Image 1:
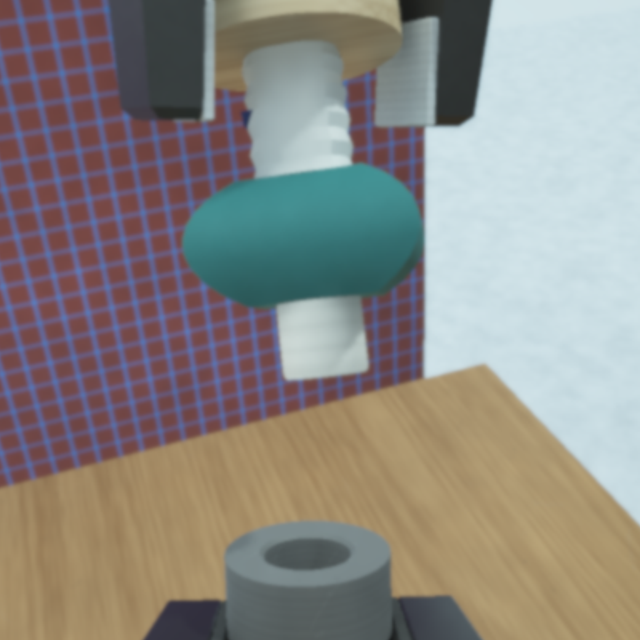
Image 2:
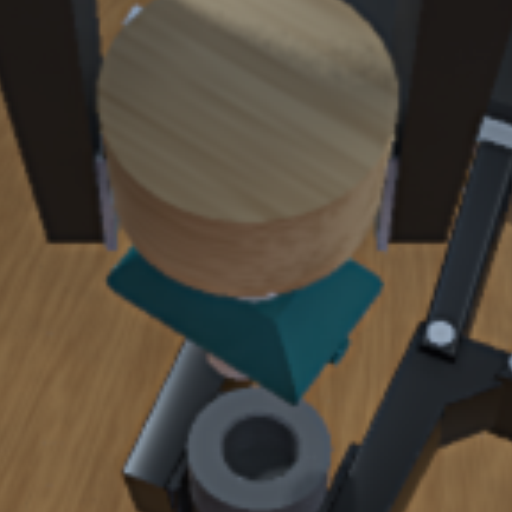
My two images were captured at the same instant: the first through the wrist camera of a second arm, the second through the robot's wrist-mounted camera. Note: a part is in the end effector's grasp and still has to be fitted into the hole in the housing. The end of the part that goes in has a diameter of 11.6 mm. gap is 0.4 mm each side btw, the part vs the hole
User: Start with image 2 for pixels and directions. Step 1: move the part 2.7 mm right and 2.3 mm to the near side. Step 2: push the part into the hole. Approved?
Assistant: No. Swing the part's tail end 10° to the far side, pivoting on its tip. Then make that move, and push it straight in.
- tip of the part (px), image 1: (326, 374)
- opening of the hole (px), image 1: (307, 550)
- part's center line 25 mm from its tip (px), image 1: (306, 193)
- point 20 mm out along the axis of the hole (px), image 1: (302, 410)
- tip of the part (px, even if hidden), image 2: (243, 345)
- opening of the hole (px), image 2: (259, 446)
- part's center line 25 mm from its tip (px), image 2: (245, 260)
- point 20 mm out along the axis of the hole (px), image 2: (261, 377)
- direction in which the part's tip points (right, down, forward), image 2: [-0.01, 0.36, 0.93]
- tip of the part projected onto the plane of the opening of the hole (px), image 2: (243, 434)
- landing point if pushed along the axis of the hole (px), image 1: (331, 552)

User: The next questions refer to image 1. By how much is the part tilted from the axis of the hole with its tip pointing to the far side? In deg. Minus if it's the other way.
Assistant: -9

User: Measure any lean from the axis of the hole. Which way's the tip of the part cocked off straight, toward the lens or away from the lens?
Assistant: Toward
